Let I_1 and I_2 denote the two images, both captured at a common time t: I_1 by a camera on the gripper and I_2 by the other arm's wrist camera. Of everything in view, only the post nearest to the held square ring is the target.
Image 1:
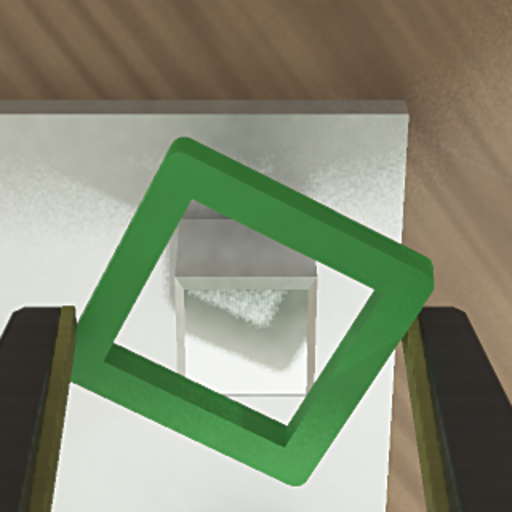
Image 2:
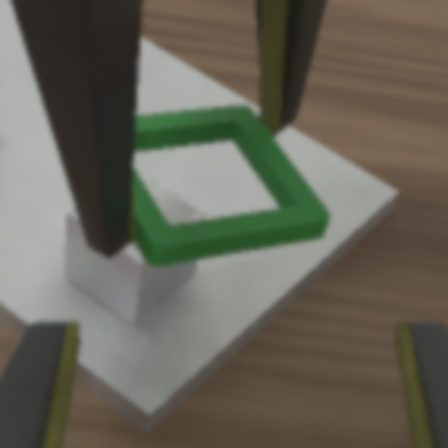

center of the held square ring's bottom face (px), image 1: x=243, y=308
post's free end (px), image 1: x=246, y=342
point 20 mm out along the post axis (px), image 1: x=246, y=436
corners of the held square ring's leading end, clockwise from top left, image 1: x=178, y=130, x=438, y=261, x=302, y=467, x=61, y=352
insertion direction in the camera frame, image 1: [0.00, -0.44, 0.90]
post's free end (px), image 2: x=137, y=208
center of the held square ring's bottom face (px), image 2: x=200, y=190
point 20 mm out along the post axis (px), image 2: x=147, y=121
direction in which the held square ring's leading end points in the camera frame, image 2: [-0.21, 0.74, 0.64]
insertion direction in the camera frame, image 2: [-0.14, 0.70, 0.70]
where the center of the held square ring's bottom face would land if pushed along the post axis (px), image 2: x=191, y=243
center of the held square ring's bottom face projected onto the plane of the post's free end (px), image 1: x=243, y=256

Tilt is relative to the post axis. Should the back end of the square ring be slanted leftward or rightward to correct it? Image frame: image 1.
It should be slanted rightward.

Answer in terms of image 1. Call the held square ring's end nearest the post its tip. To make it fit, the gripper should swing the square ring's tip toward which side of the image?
Left

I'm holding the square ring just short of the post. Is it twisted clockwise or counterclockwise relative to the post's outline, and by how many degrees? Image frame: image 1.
Clockwise, 27 degrees.

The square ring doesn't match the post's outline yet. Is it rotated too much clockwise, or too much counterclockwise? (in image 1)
It's rotated too much clockwise.

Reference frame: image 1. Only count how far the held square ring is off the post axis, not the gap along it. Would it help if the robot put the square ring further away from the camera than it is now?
Yes

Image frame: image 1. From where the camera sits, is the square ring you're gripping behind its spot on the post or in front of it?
In front

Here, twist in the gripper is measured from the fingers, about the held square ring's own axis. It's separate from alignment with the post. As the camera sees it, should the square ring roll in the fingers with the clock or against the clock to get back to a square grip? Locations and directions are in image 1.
against the clock

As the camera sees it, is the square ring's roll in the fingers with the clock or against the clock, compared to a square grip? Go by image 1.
with the clock

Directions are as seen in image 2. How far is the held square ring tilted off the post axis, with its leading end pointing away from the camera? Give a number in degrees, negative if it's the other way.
-4

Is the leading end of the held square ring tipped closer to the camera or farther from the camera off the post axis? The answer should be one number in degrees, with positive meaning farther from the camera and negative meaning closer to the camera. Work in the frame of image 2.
-4
